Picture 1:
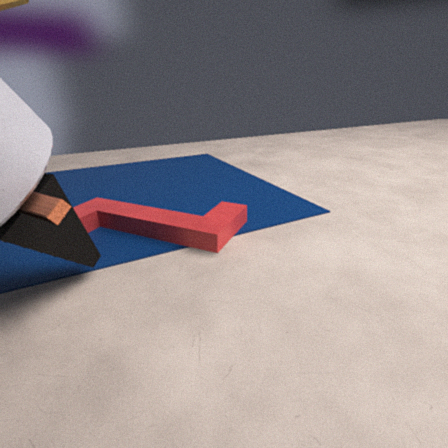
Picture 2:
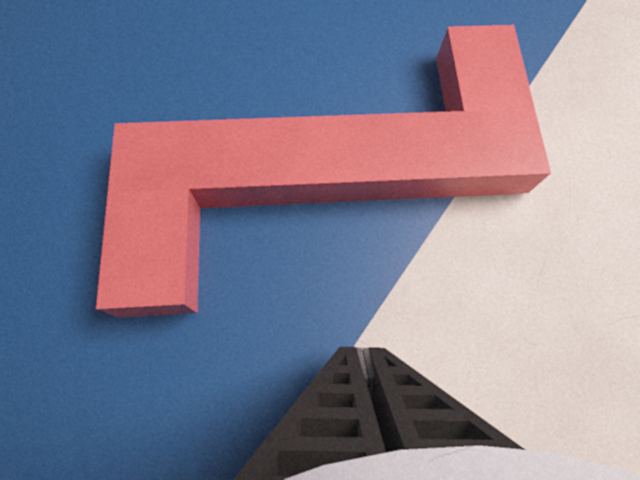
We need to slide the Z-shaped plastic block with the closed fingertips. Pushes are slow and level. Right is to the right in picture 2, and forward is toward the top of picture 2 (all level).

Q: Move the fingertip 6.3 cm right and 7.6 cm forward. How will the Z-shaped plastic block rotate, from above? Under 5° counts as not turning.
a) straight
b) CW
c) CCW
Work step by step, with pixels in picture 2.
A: The push goes from (361, 360) to (536, 131).
In picture 2, it goes mostly up.
The center of mass is at (331, 160).
The push's line passes right of the center of mass.
Pushing up, right of the center of mass, turns it counterclockwise.
Answer: c

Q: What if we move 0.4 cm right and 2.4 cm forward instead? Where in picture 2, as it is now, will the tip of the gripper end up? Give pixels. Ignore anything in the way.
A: (370, 277)
